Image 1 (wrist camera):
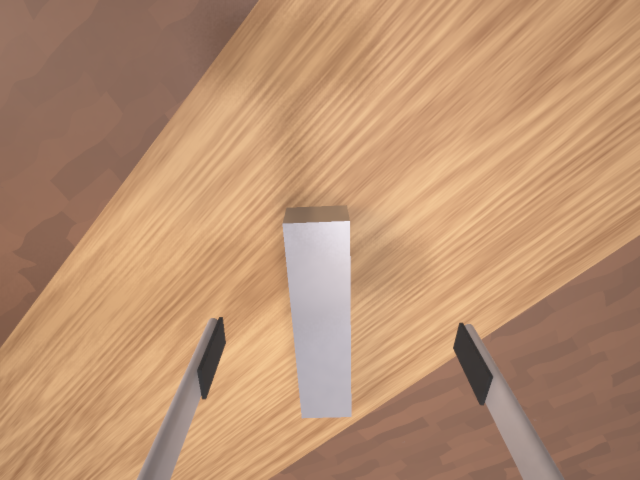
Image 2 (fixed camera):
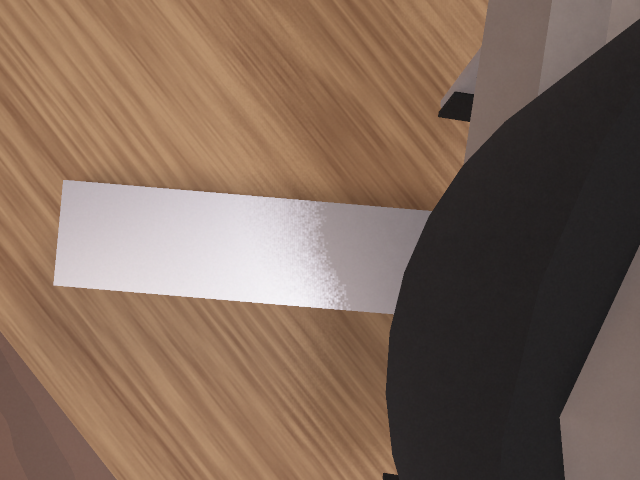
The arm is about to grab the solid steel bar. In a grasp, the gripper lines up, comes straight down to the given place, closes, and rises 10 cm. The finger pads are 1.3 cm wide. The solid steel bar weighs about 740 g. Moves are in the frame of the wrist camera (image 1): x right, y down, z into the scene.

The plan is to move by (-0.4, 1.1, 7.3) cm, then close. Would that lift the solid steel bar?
Yes.

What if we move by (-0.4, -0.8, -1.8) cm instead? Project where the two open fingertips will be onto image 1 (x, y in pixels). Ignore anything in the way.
(196, 320) and (463, 326)
